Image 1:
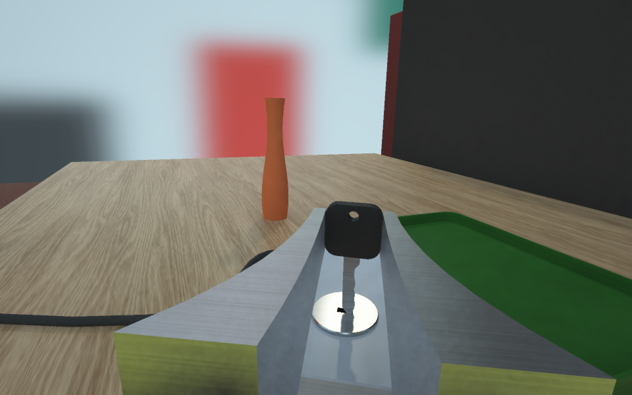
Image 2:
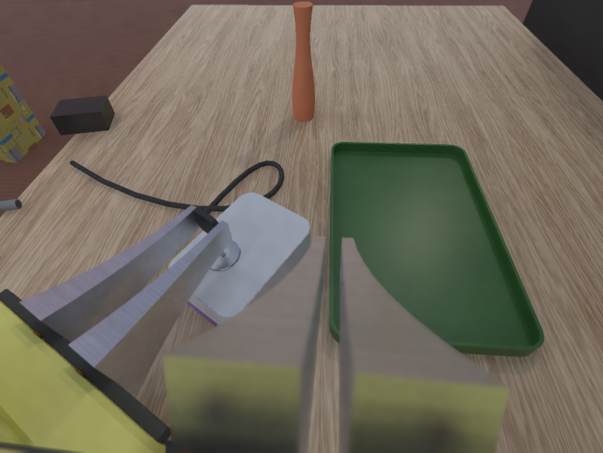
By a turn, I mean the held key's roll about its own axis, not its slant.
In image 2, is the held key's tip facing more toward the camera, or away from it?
Away
